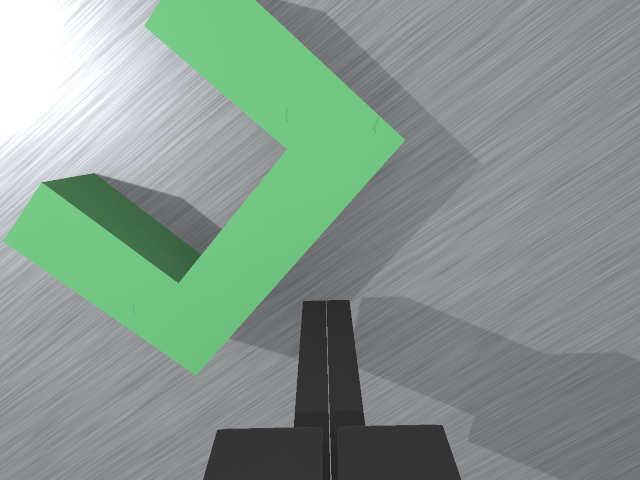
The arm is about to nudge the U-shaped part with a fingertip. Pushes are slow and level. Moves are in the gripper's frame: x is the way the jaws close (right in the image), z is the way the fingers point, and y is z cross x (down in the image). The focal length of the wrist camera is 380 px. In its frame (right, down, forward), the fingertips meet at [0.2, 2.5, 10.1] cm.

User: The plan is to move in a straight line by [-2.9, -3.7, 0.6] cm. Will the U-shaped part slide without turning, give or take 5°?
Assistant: No
